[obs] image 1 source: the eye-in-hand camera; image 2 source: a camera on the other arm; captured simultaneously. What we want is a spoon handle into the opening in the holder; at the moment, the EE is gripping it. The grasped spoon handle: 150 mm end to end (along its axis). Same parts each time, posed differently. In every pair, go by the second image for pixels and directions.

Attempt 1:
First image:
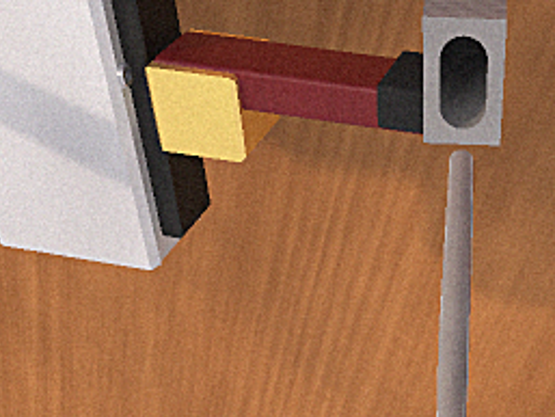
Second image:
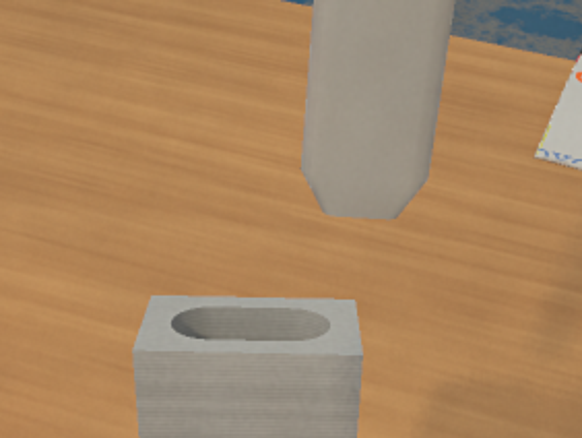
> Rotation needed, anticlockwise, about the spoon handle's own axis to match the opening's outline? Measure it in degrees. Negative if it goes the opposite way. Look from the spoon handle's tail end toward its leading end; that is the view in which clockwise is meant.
-2
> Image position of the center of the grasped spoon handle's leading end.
(360, 213)
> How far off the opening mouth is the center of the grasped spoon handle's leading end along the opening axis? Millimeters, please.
11.9 mm

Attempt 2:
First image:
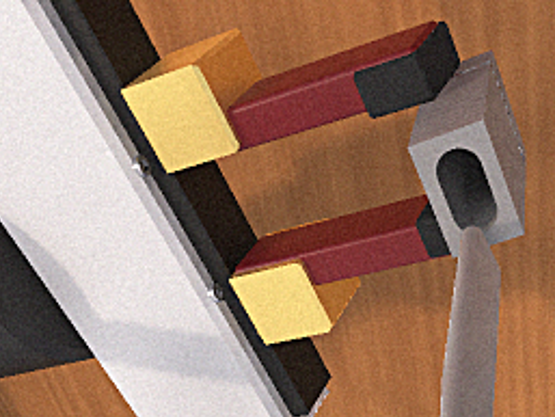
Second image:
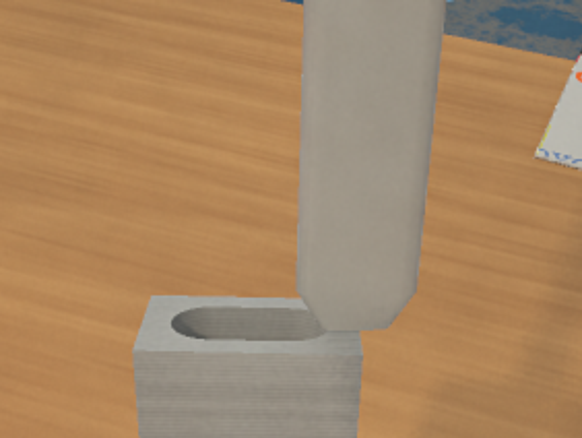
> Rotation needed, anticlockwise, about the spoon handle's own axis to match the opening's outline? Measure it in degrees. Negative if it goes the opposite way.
-4
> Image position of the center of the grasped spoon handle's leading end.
(354, 325)
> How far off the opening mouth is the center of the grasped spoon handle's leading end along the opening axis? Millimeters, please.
0.5 mm

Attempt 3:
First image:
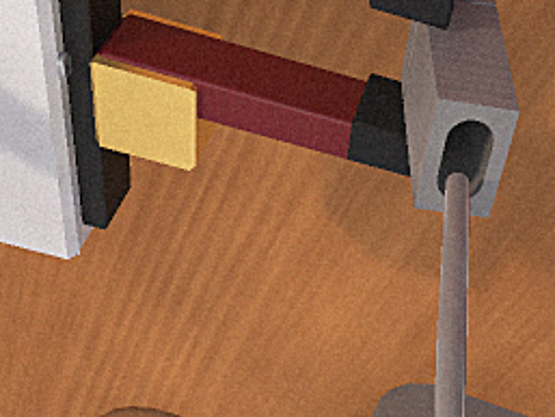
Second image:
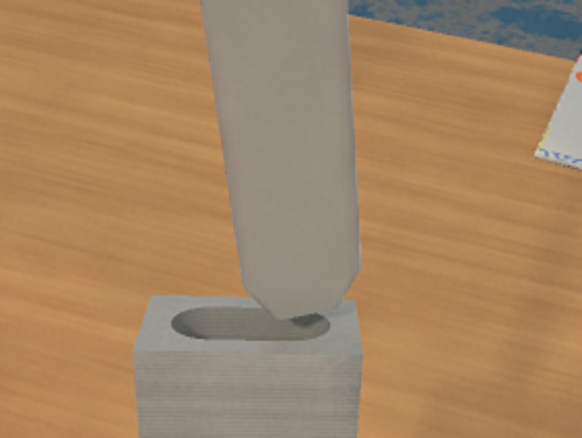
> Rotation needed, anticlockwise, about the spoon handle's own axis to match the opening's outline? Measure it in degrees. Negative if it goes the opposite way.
-12
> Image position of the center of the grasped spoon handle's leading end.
(305, 308)
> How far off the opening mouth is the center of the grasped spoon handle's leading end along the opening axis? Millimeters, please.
1.9 mm

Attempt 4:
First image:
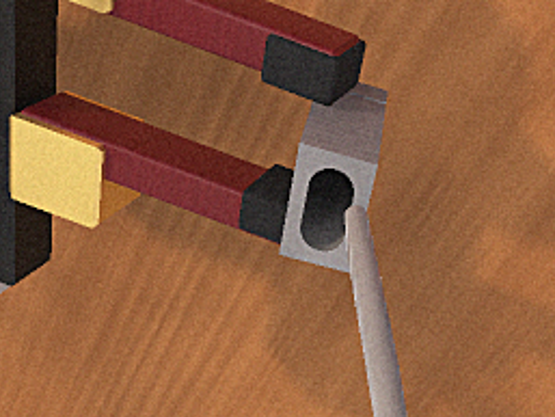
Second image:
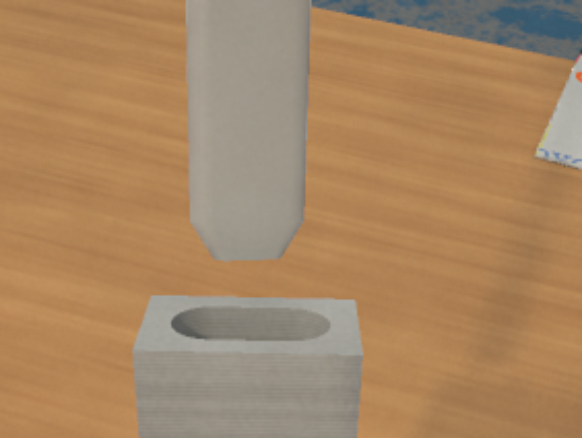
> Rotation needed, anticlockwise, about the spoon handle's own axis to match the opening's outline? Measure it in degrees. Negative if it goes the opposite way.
-16
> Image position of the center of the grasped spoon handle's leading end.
(247, 258)
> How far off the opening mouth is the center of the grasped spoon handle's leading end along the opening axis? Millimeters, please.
5.1 mm
